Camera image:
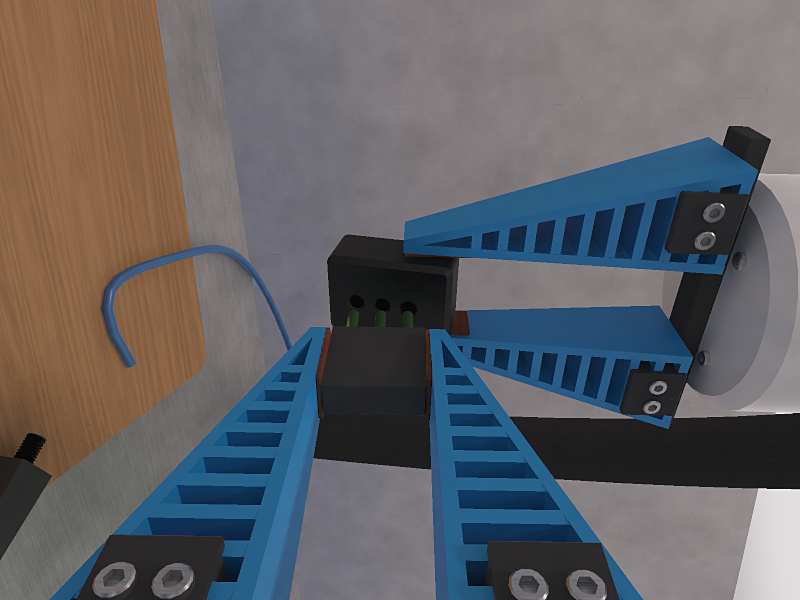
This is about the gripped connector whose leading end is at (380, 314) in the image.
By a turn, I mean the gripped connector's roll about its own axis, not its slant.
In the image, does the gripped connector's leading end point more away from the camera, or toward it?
away
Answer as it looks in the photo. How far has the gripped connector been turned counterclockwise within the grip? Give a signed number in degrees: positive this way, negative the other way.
0
